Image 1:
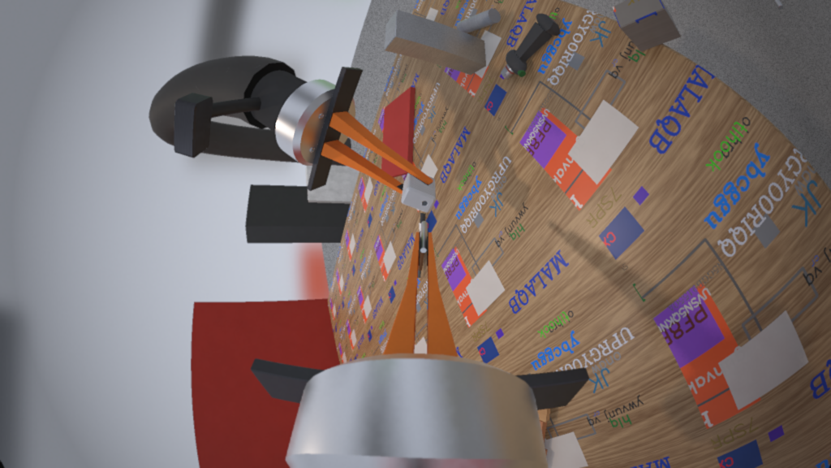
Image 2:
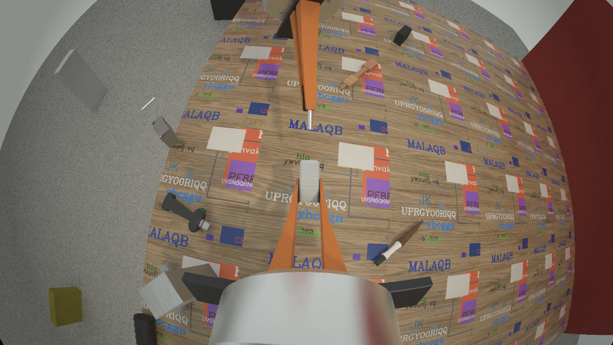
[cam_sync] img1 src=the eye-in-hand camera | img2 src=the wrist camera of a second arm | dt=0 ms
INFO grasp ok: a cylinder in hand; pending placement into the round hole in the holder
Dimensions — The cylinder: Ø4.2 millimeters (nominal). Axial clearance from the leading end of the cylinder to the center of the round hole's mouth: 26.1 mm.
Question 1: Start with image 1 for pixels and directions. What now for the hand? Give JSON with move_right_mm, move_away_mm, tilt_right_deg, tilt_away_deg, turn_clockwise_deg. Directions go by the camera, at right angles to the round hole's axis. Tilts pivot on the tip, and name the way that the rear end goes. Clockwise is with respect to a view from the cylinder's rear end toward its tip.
{"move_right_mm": 0.0, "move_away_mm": 0.0, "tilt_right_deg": 0, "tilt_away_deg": 0, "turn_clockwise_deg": 0}
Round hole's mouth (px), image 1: x=424, y=203
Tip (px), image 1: x=424, y=223
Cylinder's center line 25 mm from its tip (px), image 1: x=423, y=246
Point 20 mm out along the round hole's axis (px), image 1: x=424, y=218
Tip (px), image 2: x=309, y=129
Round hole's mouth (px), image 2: x=309, y=160
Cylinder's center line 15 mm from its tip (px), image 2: x=310, y=112
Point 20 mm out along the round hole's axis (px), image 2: x=309, y=136
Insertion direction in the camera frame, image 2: [-0.02, 1.00, 0.07]
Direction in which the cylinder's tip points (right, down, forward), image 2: [-0.01, 1.00, 0.07]
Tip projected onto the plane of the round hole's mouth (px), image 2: x=309, y=160
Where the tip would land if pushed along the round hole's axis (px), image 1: x=424, y=203
